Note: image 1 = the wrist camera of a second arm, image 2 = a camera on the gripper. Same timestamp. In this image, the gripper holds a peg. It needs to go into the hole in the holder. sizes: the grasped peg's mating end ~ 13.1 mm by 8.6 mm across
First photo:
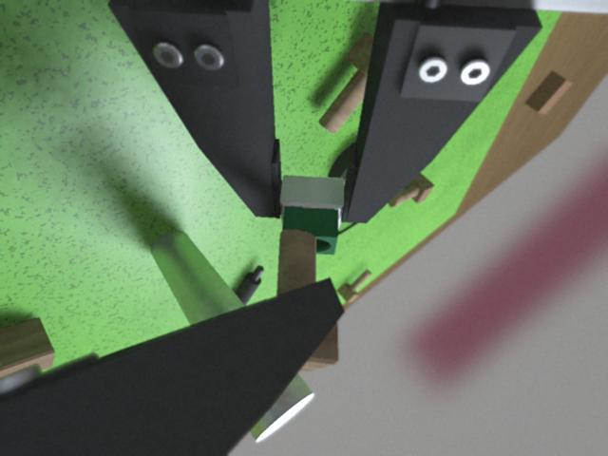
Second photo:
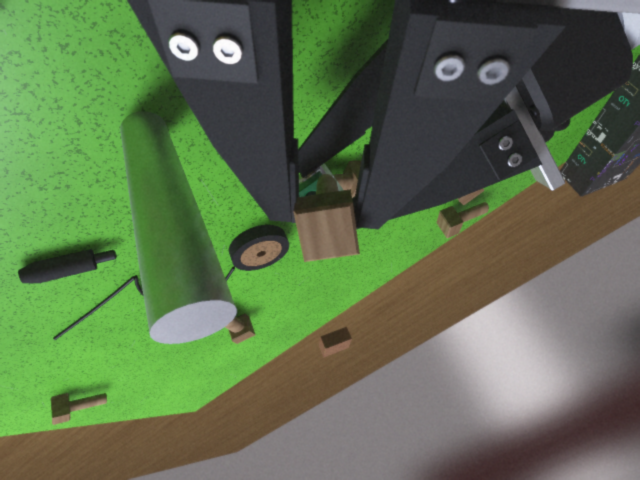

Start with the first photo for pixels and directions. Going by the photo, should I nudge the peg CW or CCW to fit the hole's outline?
Nudge it 26° CCW.
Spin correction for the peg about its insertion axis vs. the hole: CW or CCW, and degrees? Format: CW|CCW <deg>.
CCW 26
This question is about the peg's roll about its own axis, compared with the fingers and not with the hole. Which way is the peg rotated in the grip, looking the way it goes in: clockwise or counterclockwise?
counterclockwise
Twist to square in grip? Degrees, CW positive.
+14°
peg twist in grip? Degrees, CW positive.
-14°
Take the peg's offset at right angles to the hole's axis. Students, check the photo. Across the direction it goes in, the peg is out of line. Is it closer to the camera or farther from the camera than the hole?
Closer
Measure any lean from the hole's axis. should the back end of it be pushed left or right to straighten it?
left
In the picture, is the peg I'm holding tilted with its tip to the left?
Yes
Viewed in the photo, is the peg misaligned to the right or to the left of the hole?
Left
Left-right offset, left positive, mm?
4.0 mm
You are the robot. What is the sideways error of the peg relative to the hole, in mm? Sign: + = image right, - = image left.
-4.0 mm
